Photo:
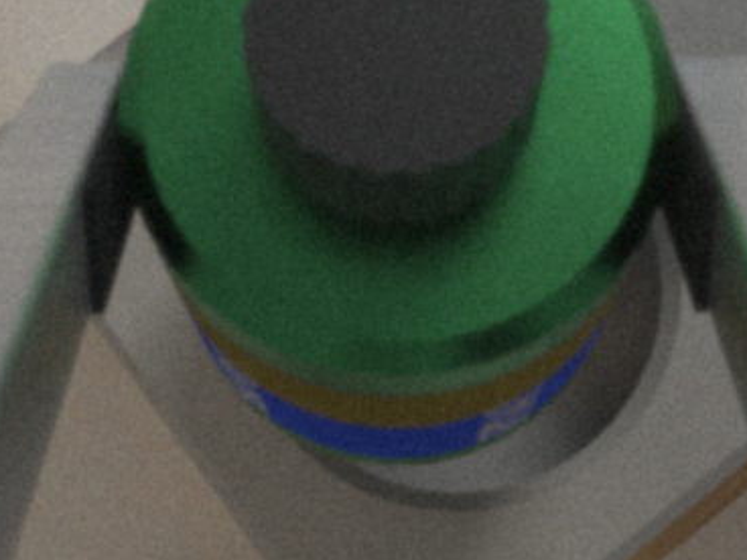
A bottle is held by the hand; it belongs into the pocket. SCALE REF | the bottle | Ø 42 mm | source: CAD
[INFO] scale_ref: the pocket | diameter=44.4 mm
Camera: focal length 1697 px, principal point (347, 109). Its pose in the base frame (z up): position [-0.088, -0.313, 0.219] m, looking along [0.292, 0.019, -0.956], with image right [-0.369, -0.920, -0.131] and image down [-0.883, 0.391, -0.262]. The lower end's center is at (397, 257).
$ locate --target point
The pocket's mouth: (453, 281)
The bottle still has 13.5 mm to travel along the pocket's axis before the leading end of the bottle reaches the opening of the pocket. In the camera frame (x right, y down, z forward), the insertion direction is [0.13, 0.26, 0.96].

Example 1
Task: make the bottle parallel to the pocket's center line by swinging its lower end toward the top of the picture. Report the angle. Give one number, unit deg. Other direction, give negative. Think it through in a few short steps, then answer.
Lower end at (397, 257)
50 mm back along its center line: (396, 78)
If it were straight, that would be at (327, 134)
The difference has a component of 55.4 px toward the top of the picture
At about 13.28 px/mm, that's 55.4 / 13.28 = 4.2 mm
Its top leans asin(4.2 / 50) = 5° that way, so its lower end points toward the bottom of the picture
Answer: +5

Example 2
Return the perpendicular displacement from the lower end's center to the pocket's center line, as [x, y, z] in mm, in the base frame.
[-2.0, -4.2, 0.0]

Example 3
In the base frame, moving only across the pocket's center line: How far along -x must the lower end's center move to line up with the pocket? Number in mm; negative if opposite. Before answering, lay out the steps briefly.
Move right ≈ 4.7 mm, along [-0.37, -0.93, 0.00]
Move toward the bottom of the picture ≈ 0.3 mm, along [-0.93, 0.37, 0.00]
x: 4.7 × -0.37 + 0.3 × -0.93 = -2.0 mm
Answer: +2.0

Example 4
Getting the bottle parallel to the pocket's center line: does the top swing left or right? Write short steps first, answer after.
Lower end at (397, 257)
50 mm back along its center line: (396, 78)
If it were straight, that would be at (327, 134)
The difference has a component of 68.6 px right
At about 13.68 px/mm, that's 68.6 / 13.68 = 5.0 mm
Its top leans asin(5.0 / 50) = 6° that way, so its lower end points left
Answer: left

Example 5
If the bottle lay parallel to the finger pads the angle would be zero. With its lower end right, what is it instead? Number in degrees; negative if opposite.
0

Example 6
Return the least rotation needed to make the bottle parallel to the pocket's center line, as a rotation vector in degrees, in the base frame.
[-7, -2, 0]

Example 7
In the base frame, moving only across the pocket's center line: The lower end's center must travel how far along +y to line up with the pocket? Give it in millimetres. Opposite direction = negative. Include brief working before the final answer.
Move right ≈ 4.7 mm, along [-0.37, -0.93, 0.00]
Move toward the bottom of the picture ≈ 0.3 mm, along [-0.93, 0.37, 0.00]
y: 4.7 × -0.93 + 0.3 × 0.37 = -4.3 mm
Answer: -4.3

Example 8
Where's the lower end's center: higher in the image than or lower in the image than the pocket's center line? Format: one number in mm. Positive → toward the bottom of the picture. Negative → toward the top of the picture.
-0.3

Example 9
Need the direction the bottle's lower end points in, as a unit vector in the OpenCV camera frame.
[0.03, 0.34, 0.94]

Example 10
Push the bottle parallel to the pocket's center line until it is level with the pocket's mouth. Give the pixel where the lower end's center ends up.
(410, 280)
